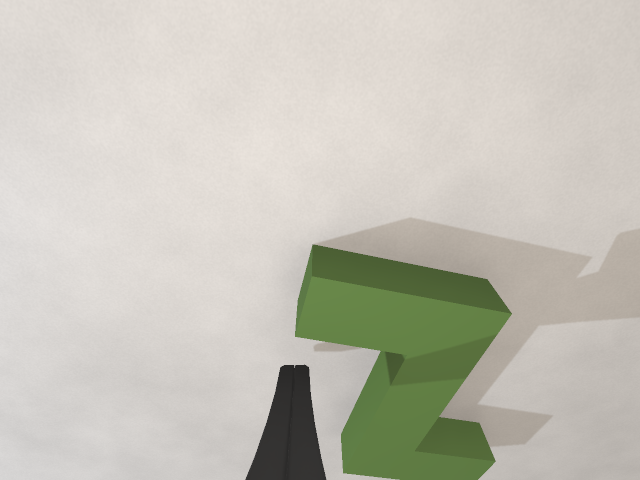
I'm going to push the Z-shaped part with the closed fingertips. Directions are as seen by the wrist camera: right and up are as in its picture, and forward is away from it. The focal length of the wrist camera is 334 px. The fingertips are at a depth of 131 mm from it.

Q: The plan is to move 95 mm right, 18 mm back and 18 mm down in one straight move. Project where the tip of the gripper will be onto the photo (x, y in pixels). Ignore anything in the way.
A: [572, 442]

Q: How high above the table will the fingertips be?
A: 33 mm

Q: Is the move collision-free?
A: No
